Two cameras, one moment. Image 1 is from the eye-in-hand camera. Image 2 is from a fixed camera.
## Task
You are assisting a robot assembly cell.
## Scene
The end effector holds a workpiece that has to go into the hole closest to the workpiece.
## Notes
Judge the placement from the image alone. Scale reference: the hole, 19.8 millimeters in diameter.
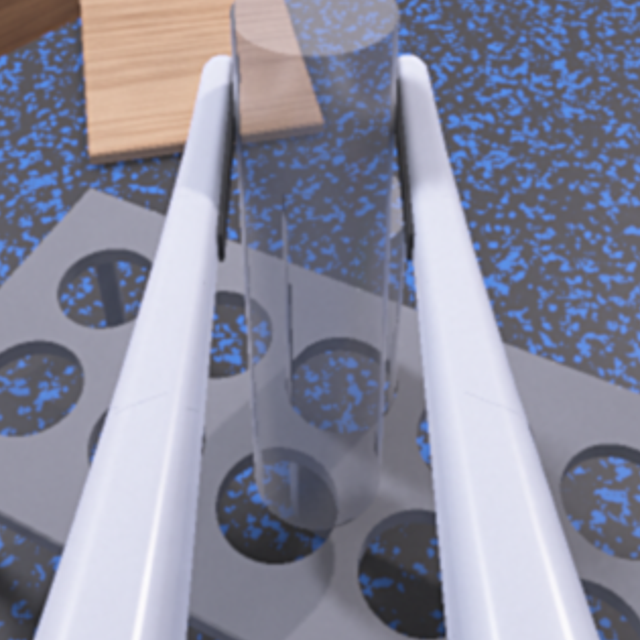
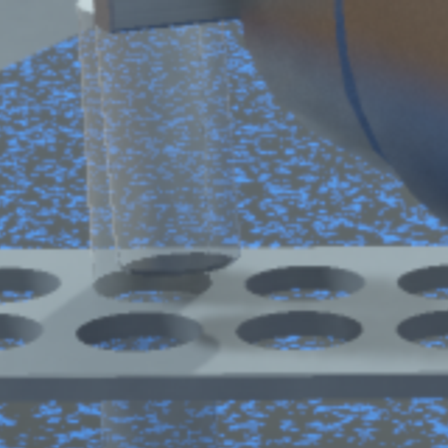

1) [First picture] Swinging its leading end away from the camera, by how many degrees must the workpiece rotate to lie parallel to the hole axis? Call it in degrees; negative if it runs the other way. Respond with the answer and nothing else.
+6
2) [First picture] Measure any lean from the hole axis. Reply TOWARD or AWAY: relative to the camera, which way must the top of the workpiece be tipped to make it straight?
TOWARD
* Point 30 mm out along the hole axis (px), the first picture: (272, 391)
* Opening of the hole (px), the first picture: (277, 503)
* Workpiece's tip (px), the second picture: (179, 264)
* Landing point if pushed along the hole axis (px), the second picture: (182, 327)
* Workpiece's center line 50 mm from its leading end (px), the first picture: (316, 228)
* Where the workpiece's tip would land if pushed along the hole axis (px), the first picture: (318, 511)
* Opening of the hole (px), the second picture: (139, 331)
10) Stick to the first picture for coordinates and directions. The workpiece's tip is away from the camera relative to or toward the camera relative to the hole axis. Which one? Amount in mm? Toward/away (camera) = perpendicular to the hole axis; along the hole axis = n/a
Toward, 1.6 mm
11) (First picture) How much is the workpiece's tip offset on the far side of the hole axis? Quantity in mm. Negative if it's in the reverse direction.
-1.6
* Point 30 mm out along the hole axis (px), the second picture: (129, 139)
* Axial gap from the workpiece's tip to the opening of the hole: 10.2 mm
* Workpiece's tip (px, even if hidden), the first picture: (318, 476)
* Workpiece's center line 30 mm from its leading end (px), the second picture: (162, 66)
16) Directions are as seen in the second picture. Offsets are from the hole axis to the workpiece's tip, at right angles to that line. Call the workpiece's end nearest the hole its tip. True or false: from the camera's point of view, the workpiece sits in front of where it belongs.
False
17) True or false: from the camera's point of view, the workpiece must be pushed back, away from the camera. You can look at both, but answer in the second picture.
False
